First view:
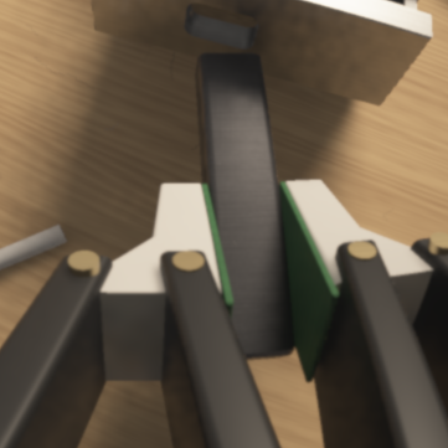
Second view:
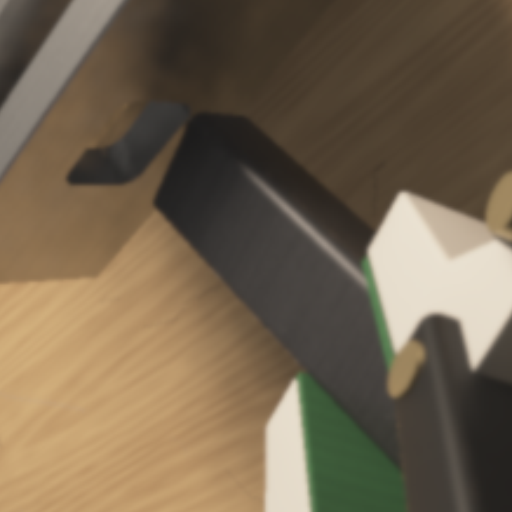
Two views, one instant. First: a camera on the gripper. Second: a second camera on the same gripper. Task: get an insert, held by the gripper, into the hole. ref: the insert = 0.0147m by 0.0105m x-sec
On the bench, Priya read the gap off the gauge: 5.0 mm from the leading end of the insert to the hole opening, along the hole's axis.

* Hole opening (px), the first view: (220, 26)
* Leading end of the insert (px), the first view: (226, 64)
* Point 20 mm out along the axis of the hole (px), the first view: (199, 100)
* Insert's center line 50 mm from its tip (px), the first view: (246, 279)
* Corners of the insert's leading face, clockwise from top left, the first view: (201, 52), (257, 53), (250, 74), (197, 74)
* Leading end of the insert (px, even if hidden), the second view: (198, 159)
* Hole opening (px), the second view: (128, 145)
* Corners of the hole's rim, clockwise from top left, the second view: (123, 99), (199, 104), (132, 186), (58, 185)
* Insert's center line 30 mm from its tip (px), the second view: (347, 306)
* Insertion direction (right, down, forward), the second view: [-0.45, -0.73, 0.52]
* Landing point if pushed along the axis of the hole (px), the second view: (181, 129)
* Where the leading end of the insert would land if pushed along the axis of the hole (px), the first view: (231, 47)
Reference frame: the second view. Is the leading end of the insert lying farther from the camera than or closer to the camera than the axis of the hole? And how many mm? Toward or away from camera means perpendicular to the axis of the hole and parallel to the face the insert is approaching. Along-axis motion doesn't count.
Farther, 3 mm
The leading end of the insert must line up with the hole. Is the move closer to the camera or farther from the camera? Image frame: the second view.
Closer
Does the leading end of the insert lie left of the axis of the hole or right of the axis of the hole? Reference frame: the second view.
Right
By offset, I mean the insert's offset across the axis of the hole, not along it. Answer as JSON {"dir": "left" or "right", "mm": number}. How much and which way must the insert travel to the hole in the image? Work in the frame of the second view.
{"dir": "left", "mm": 7}
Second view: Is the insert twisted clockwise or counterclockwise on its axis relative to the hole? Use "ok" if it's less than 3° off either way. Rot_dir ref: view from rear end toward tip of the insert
ok
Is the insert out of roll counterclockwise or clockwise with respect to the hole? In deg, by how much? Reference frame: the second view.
0°
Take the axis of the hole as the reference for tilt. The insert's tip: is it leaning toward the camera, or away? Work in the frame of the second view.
away
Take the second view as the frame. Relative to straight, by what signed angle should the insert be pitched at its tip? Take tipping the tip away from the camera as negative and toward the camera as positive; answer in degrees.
+14°
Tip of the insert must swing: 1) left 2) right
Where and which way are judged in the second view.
2
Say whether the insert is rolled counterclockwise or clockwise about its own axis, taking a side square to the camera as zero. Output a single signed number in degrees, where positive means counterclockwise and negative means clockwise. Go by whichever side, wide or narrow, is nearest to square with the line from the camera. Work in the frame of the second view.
30
